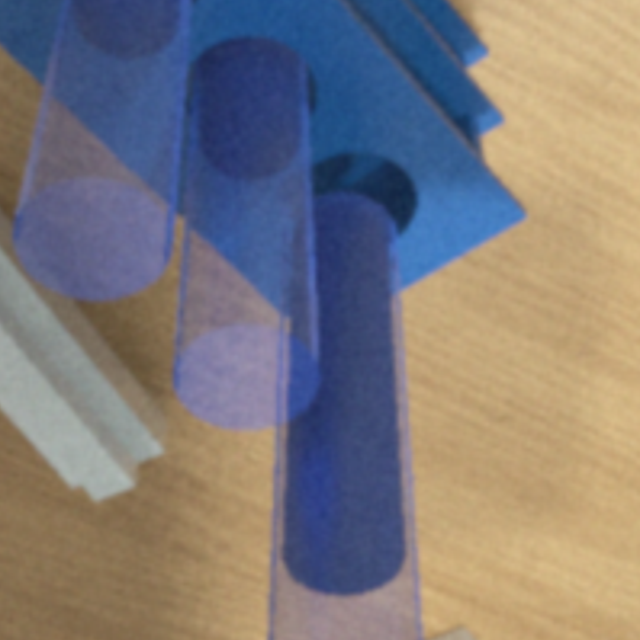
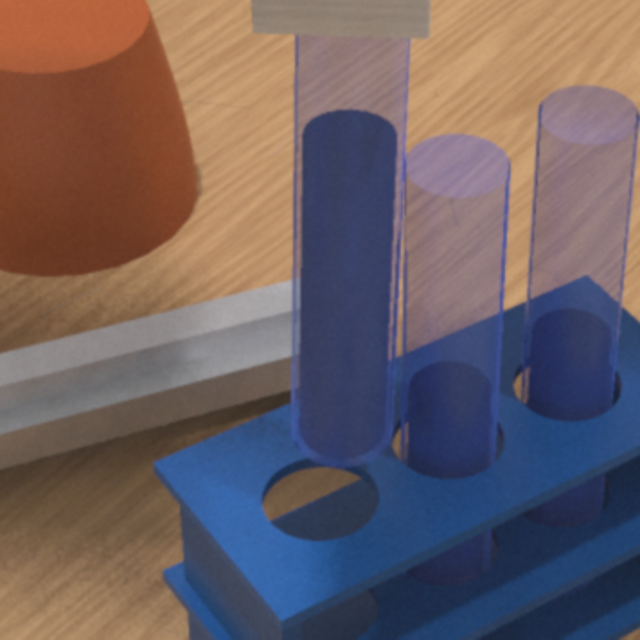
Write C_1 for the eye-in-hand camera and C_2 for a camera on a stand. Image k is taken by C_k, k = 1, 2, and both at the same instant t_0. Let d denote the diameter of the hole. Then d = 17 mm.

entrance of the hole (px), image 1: (354, 203)
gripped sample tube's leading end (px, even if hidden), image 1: (340, 234)
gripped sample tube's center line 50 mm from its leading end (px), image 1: (344, 536)
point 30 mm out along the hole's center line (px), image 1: (367, 357)
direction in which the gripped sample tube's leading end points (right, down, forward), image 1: [-0.03, -0.55, 0.84]
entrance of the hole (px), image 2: (320, 498)
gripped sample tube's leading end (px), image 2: (341, 436)
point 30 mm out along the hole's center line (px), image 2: (318, 343)
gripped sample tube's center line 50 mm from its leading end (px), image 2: (349, 150)
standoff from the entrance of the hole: 10 mm
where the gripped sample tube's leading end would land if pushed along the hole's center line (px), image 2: (342, 487)
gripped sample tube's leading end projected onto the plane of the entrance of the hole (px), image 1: (336, 186)
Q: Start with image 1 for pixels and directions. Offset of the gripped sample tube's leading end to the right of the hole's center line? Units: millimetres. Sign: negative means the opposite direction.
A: -2
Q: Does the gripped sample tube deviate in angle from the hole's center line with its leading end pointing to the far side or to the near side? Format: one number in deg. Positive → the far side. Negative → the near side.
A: +1
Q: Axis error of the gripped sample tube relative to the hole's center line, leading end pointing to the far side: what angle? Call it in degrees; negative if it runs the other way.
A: +1
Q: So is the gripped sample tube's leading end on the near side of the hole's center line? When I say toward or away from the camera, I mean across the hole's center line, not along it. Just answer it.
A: yes
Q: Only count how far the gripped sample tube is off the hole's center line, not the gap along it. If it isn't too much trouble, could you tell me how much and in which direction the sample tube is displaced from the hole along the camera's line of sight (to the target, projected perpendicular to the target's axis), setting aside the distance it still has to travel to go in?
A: 3 mm toward the camera
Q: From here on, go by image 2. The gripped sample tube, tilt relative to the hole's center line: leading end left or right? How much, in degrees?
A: left, 2 degrees
